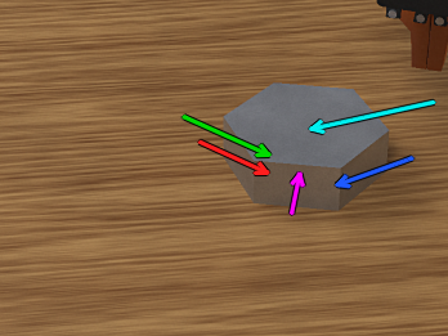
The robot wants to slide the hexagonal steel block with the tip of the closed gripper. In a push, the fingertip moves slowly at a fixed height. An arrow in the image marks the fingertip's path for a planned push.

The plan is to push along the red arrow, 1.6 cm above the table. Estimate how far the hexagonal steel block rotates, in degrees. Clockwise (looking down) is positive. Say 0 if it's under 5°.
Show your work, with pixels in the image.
The push goes from [200, 142] to [266, 172].
In the image, it goes mostly right.
The center of mass is at [305, 144].
The push's line passes below the center of mass.
Pushing right, below the center of mass, turns it counterclockwise.
Answer: -21
